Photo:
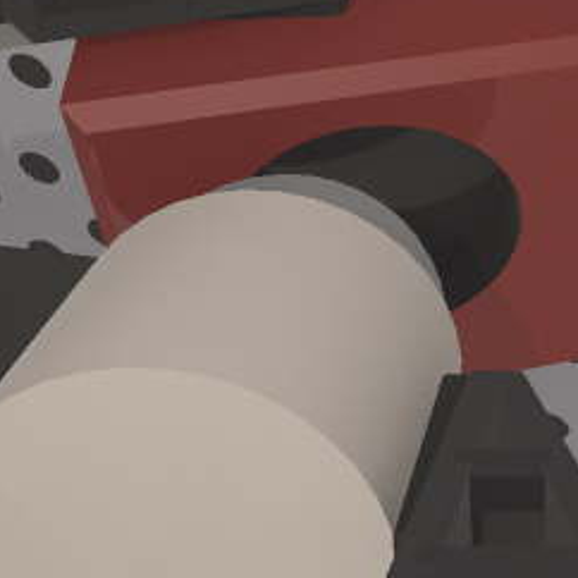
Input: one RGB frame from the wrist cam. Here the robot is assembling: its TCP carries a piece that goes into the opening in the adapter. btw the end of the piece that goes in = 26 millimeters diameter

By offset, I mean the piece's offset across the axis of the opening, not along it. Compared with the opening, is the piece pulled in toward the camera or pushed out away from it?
Pushed out
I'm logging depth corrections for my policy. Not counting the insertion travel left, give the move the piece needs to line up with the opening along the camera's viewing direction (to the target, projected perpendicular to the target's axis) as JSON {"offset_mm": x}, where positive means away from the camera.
{"offset_mm": -2}
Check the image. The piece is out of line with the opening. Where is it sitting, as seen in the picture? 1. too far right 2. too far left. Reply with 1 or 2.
2
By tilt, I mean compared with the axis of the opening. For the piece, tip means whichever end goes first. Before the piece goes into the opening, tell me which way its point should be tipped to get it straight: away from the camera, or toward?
Toward
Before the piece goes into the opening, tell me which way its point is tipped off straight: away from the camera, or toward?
Away
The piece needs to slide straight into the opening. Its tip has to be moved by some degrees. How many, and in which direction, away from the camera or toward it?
15 degrees, toward the camera.
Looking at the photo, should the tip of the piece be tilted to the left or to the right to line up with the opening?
To the left.
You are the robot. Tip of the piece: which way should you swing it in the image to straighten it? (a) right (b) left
b
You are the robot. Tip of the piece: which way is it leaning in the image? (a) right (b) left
a
